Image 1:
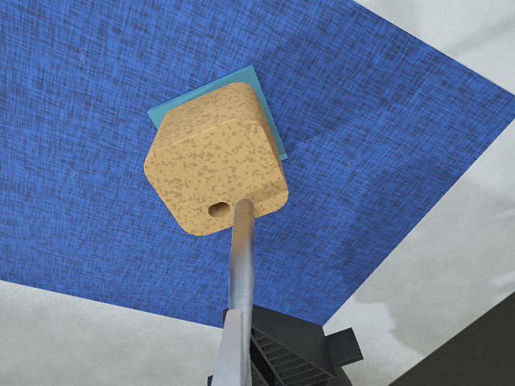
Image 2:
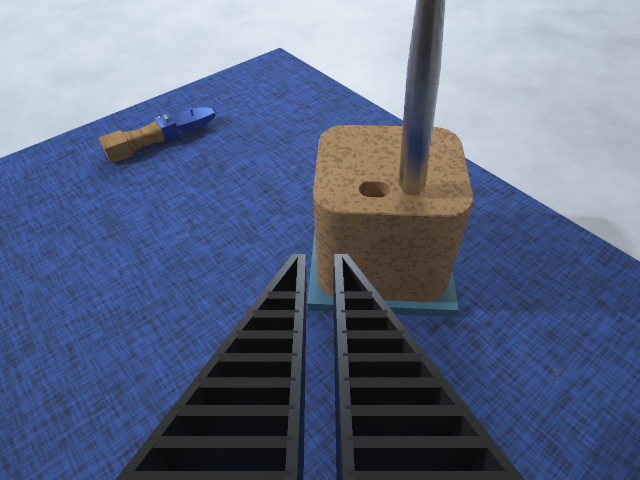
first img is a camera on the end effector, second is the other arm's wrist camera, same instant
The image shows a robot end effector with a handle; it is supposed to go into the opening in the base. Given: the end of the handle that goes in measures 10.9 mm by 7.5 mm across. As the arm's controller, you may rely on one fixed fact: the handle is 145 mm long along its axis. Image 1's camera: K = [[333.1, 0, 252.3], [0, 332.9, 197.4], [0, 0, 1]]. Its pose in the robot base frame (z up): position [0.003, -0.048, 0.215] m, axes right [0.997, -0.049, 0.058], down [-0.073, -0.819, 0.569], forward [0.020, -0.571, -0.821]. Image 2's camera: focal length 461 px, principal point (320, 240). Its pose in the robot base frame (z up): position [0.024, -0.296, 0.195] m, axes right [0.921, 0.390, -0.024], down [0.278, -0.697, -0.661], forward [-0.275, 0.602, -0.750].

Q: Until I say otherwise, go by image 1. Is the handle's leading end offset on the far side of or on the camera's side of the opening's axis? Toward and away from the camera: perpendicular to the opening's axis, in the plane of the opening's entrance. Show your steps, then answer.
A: Image 1: leading end at (244, 202), opening at (219, 210)
Image 2: leading end at (411, 191), opening at (374, 189)
Let g be the gap along the axis, d the offset away from image 1's camera, and s the offset to the right in image 1
s ≈ 14.0 mm
In image 1 it looks -4.5 mm out along the axis: 0.6 g + 0.8 d - 0.05 s = -4.5
In image 2 it looks 0.3 mm out along the axis: 0.74 g - 0.63 d - 0.22 s = 0.3
Solving: g = 0.3 mm, d = -5.0 mm
Answer: Camera's side
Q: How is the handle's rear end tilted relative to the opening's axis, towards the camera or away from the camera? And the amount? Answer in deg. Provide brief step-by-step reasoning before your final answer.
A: If it were straight, the handle would be seen about 36° from end-on
It's seen about 33° from end-on
Its rear end leans 36 - 33 = 3° towards the camera, so its leading end points away from the camera
Answer: 3° towards
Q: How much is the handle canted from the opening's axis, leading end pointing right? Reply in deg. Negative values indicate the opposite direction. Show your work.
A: Leading end at (244, 202)
50 mm back along its center line: (242, 267)
If it were straight, that would be at (249, 270)
The difference has a component of 6.9 px left
At about 2.36 px/mm, that's 6.9 / 2.36 = 2.9 mm
Its rear end leans asin(2.9 / 50) = 3° that way, so its leading end points right
Answer: 3
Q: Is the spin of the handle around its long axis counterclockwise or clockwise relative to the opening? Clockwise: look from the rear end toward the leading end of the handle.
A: Clockwise
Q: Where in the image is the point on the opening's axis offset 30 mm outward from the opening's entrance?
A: (217, 247)
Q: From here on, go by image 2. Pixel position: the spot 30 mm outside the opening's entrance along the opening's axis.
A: (379, 127)
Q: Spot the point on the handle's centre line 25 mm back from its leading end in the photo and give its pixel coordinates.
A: (416, 138)
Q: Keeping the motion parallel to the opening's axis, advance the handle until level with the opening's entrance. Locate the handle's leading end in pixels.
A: (411, 191)
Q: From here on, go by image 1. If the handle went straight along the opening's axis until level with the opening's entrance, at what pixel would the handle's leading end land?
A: (244, 202)
